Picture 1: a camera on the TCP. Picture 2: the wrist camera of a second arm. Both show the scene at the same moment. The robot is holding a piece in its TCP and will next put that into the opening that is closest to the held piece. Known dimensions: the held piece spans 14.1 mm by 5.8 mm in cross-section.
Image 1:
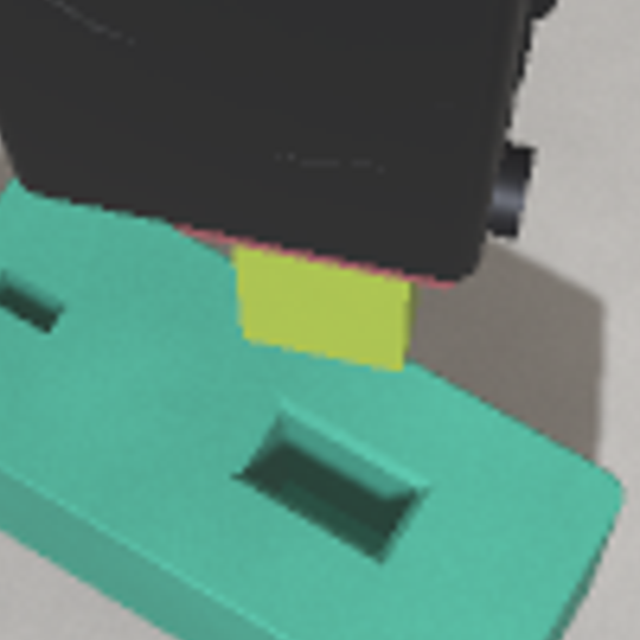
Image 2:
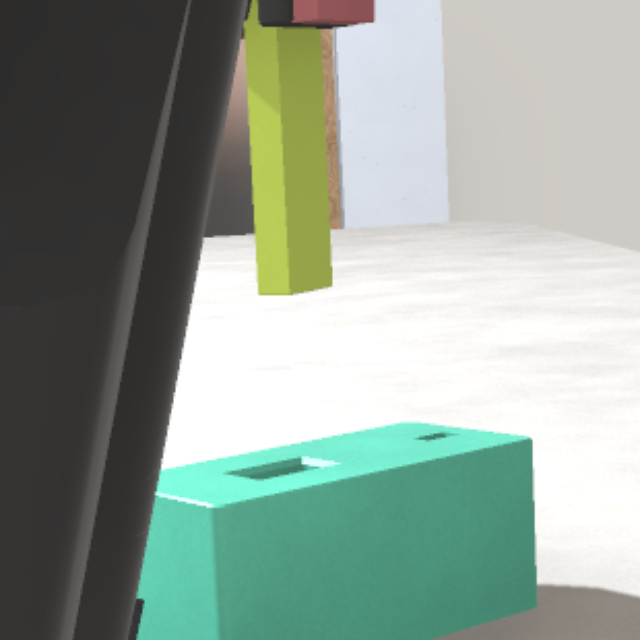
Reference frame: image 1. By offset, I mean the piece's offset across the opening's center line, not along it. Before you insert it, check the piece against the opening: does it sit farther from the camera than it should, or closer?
Farther
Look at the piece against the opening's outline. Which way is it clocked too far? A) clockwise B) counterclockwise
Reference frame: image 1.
B
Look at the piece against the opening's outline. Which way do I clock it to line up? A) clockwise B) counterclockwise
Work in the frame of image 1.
A
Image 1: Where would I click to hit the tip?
(330, 326)
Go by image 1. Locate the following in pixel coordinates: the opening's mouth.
(330, 478)
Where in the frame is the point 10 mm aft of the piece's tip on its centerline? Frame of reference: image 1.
(329, 280)
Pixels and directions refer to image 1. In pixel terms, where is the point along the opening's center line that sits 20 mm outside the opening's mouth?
(328, 407)
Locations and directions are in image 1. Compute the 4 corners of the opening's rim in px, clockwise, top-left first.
(281, 407), (420, 486), (380, 551), (240, 469)
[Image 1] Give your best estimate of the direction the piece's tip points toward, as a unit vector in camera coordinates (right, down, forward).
[0.01, 0.44, 0.90]
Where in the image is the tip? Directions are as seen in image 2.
(296, 291)
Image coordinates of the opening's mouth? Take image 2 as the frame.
(282, 468)
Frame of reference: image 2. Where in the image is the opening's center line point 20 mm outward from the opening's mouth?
(276, 349)
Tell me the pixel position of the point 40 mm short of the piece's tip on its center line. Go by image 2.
(283, 42)
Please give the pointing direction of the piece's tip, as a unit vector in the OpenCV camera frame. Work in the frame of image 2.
[0.07, 0.99, 0.12]
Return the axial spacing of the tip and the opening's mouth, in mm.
29.5 mm
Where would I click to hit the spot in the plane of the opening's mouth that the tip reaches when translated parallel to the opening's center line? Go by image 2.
(304, 468)
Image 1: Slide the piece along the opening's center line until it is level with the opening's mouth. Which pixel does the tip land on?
(332, 439)
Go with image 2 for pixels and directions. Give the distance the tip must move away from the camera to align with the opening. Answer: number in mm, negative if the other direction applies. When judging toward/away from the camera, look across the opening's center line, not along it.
1.4
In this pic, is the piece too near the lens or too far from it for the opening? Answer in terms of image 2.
Too near
